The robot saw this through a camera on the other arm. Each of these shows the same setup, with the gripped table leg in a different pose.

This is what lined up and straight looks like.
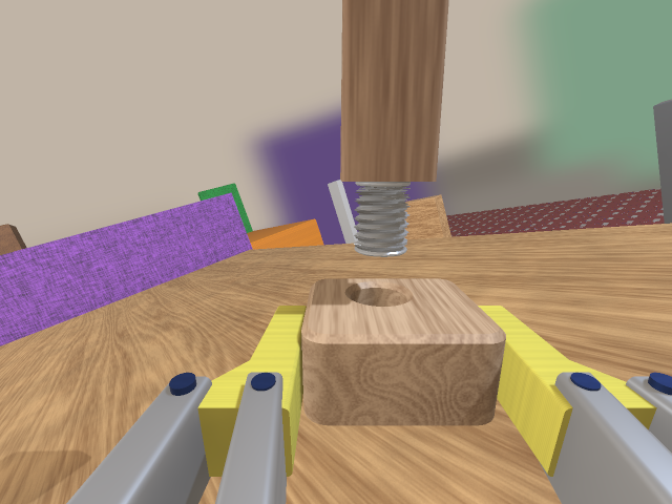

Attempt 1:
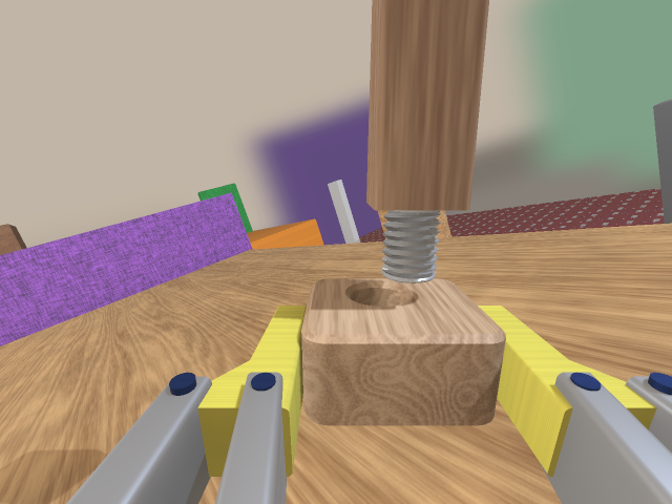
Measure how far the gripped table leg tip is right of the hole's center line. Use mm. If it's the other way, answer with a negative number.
8
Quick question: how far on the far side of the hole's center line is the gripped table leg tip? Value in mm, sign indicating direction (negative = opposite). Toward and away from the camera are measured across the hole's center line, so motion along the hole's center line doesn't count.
-1

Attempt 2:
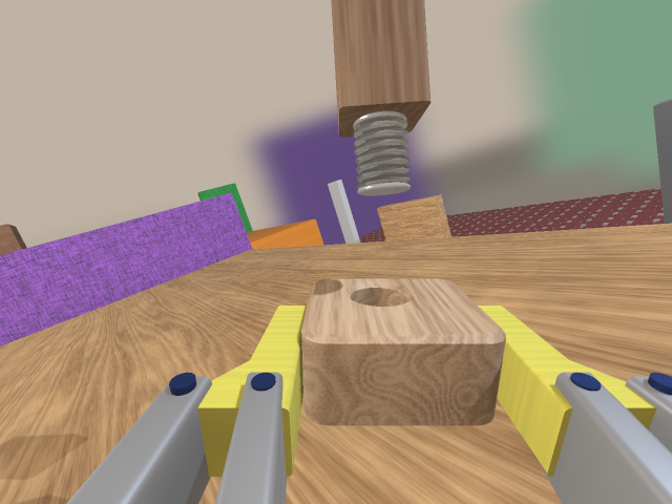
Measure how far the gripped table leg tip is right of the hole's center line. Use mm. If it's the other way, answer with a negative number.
0
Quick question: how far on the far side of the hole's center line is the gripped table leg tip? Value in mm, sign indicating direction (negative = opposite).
3

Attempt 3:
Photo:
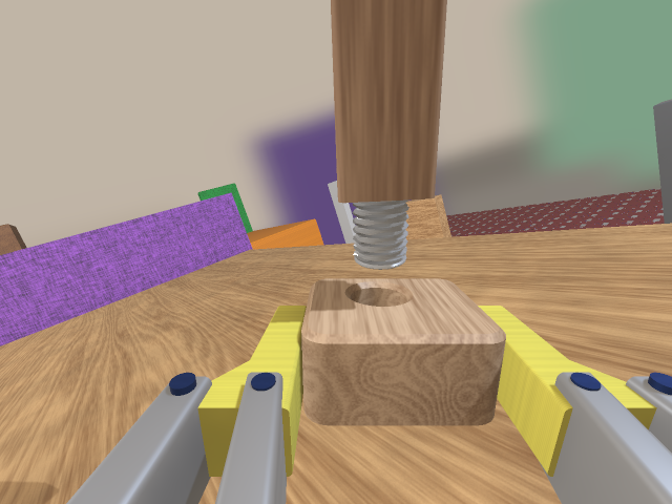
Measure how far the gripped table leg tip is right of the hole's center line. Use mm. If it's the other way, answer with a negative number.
0
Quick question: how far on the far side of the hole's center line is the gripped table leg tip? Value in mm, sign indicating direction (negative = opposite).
0

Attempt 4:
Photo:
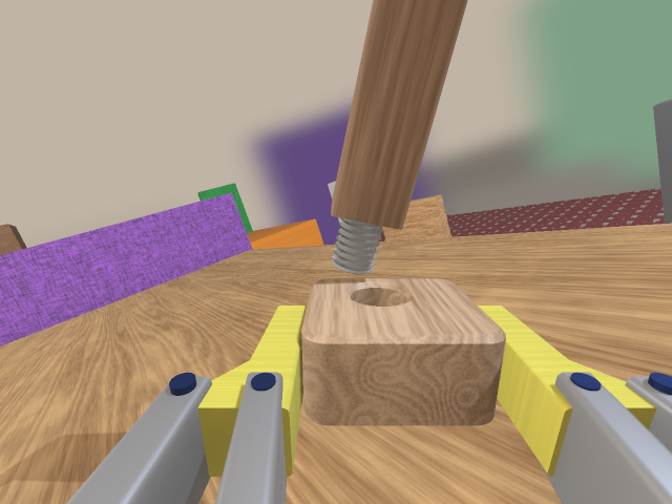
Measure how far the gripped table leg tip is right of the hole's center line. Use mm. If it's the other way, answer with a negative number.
-9
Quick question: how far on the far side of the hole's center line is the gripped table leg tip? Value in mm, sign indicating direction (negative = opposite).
21

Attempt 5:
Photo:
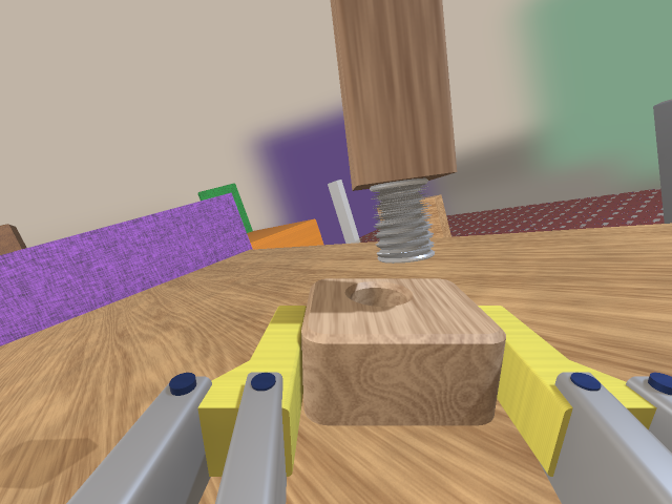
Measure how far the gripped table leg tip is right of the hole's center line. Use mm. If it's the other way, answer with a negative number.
7
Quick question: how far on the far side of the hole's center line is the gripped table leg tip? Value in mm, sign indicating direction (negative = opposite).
-6

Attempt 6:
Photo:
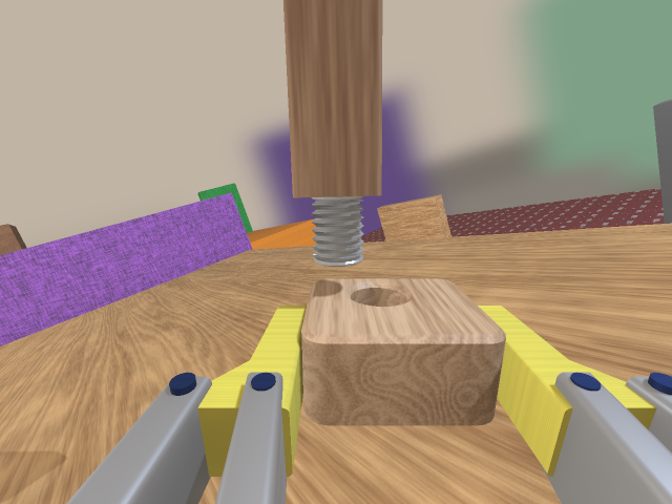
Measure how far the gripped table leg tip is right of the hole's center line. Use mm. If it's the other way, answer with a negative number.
-13
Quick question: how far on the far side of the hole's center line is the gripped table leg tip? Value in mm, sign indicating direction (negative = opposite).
3

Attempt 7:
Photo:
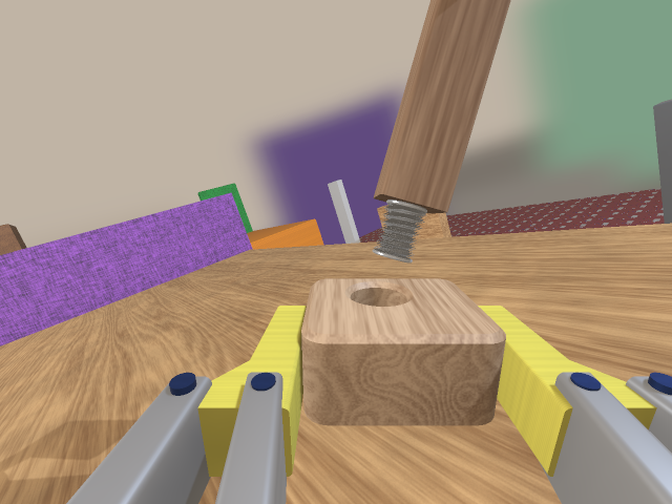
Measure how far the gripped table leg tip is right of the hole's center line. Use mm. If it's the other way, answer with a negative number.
4
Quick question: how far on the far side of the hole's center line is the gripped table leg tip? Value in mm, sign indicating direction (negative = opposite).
24
